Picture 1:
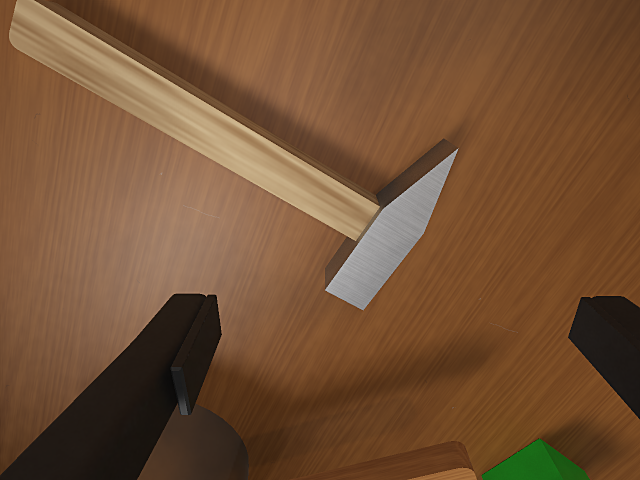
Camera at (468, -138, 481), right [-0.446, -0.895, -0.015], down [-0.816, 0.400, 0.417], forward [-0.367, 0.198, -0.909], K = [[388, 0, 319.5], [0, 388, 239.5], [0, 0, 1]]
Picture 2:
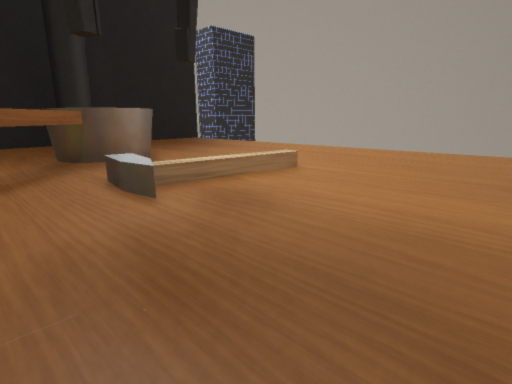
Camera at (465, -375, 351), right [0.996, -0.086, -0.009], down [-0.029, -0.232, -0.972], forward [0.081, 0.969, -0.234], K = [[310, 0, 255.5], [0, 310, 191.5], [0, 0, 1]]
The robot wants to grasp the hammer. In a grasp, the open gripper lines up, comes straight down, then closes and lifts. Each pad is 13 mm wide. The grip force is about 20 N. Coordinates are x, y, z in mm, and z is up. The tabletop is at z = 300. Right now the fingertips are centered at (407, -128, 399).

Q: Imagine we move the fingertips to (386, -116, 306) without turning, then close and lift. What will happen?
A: It's held firmly, and lifts cleanly.
